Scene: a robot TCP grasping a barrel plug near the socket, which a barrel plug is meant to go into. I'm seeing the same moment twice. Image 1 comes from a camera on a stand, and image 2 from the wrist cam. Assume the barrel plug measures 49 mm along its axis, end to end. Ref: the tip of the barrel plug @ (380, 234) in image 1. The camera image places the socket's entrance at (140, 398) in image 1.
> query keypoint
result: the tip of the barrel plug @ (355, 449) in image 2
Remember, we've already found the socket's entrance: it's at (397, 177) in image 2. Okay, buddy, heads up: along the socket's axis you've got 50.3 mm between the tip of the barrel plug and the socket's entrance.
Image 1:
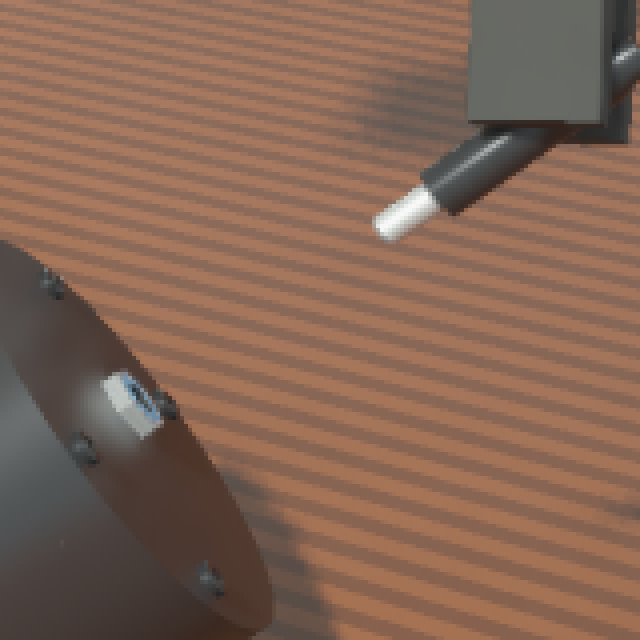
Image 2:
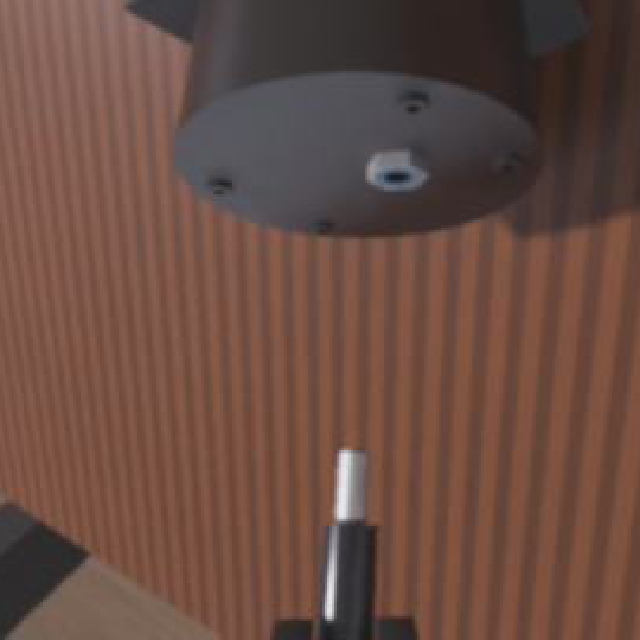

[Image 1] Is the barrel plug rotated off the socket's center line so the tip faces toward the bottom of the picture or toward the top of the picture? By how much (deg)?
Down, 1°

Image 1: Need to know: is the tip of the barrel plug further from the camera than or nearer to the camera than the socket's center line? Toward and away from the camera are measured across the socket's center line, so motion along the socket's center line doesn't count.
Nearer

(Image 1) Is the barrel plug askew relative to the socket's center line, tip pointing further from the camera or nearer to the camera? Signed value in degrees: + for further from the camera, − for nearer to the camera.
2

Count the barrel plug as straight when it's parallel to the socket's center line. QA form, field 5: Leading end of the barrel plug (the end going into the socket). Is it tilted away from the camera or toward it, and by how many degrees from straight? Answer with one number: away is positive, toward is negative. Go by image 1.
2°
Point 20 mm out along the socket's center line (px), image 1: (235, 332)
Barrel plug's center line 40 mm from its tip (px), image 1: (590, 86)
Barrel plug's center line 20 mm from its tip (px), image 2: (347, 593)
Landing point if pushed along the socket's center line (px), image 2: (361, 181)
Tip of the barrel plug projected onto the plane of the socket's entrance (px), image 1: (132, 406)

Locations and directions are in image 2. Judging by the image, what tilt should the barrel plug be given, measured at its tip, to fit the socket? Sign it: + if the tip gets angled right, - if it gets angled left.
-2°

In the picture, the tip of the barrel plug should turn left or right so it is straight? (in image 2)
left

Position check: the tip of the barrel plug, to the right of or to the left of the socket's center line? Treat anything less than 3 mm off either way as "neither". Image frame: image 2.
Left
